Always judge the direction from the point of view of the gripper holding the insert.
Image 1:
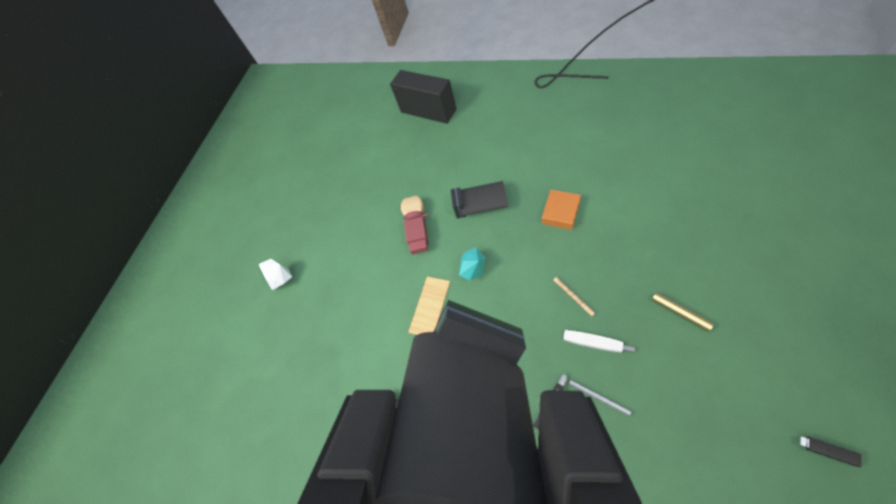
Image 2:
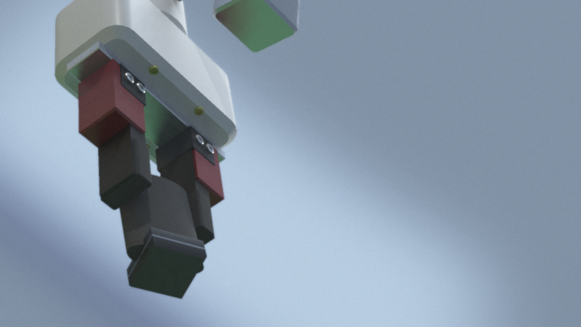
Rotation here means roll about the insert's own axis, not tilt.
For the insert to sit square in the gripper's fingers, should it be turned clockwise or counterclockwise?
Counterclockwise
